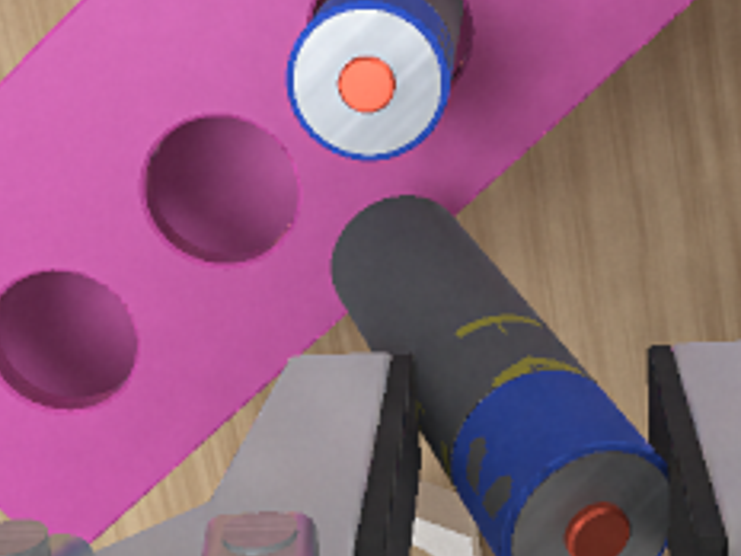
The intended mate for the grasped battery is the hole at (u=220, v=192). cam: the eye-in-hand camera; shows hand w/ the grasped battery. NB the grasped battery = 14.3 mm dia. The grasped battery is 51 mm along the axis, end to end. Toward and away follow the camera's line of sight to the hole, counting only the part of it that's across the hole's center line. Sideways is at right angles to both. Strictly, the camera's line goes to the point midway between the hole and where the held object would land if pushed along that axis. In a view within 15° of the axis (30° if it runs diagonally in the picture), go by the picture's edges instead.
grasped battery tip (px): (398, 259)
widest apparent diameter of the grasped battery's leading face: 140 px
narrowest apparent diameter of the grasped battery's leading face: 122 px
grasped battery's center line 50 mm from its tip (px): (594, 529)
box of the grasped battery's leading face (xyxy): [330, 193, 464, 322]
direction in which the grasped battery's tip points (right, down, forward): [-0.35, -0.37, 0.86]
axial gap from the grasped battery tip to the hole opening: 10.3 mm
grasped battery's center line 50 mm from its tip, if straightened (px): (348, 482)
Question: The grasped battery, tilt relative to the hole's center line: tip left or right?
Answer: left
